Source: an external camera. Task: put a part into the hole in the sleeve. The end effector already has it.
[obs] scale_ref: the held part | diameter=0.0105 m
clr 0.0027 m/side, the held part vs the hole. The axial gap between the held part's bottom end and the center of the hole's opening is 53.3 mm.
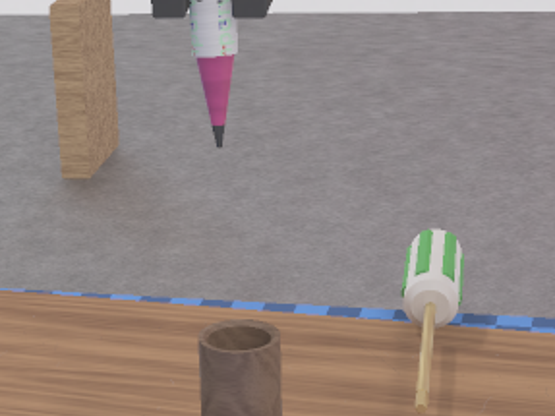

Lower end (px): [219, 147]
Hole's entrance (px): [239, 335]
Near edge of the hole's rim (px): [239, 348]
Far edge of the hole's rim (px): [238, 322]
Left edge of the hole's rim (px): [207, 336]
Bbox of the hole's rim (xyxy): [207, 322, 271, 348]
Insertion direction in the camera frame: [0.09, 0.91, 0.40]
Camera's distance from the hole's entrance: 41.9 cm
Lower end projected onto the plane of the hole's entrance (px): [226, 355]
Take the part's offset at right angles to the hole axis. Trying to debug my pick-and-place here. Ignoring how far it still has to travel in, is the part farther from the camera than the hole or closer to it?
Closer
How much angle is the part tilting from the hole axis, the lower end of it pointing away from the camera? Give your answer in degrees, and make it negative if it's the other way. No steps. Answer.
-8
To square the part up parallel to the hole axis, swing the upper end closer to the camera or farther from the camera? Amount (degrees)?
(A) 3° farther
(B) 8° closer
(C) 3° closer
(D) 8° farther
B
